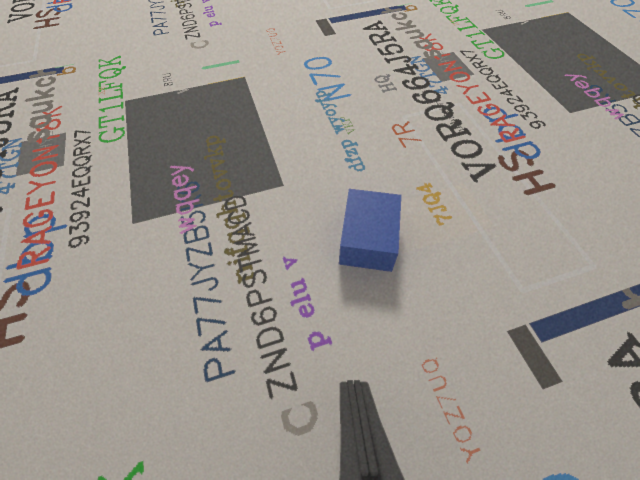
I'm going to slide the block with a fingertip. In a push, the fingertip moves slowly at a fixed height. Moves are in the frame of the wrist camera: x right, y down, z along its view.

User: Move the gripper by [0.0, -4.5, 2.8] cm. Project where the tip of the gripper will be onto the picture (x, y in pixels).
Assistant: [346, 247]

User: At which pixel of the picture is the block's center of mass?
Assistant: [370, 229]

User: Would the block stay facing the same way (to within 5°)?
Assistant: No

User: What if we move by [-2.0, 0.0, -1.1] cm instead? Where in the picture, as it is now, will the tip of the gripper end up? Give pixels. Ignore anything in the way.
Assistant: [287, 405]

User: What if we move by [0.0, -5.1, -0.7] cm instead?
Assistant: [355, 231]
